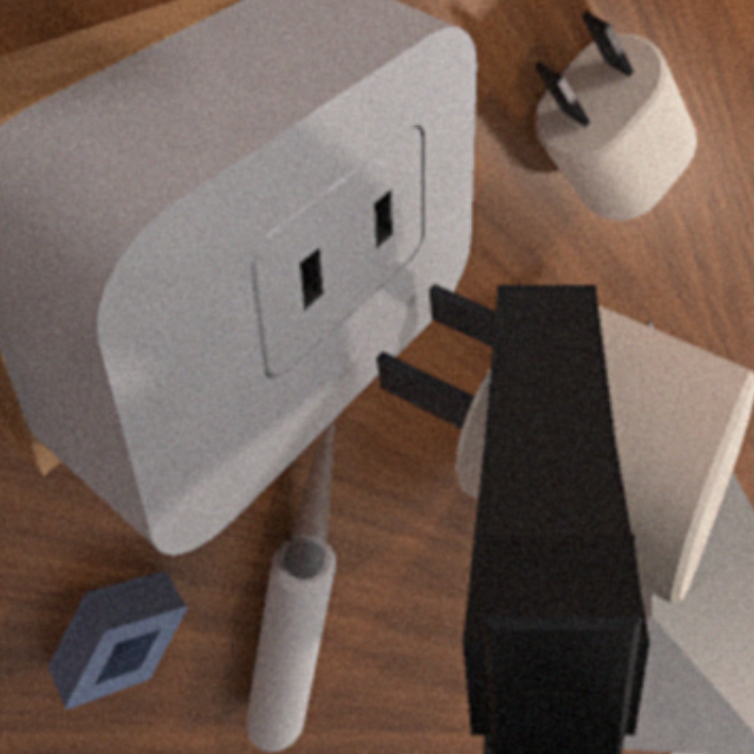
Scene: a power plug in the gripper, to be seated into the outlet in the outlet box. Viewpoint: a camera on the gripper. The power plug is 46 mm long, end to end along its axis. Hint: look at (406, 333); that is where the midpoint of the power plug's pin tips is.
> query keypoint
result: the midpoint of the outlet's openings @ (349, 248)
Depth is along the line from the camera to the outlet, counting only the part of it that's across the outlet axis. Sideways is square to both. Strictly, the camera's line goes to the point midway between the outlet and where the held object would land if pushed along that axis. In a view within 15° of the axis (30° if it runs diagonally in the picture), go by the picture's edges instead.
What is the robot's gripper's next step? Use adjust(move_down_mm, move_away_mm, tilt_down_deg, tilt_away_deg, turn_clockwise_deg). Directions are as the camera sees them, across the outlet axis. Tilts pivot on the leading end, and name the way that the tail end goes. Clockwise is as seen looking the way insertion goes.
adjust(-5.2, -20.9, 6, -2, 4)

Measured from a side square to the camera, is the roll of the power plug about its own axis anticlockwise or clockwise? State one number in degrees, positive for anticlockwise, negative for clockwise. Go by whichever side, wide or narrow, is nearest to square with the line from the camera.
-30
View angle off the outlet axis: 59°
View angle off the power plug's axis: 67°
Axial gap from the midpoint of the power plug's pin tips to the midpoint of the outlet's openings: 3 mm
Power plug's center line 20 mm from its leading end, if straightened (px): (523, 408)
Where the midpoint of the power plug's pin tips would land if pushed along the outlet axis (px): (390, 323)
